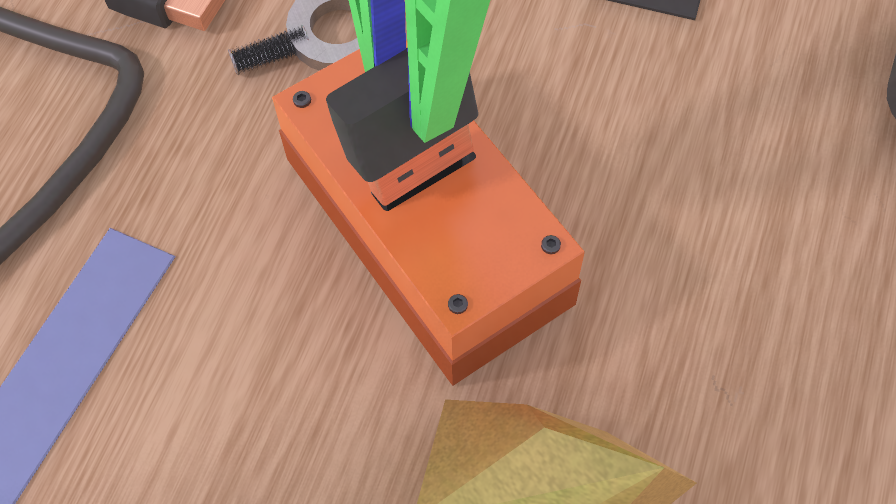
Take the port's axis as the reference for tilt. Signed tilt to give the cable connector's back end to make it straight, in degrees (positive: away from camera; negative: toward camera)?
-9°
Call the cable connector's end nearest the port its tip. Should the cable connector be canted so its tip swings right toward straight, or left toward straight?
Left
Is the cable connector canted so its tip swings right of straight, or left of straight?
Right
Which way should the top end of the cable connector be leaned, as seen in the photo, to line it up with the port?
Right
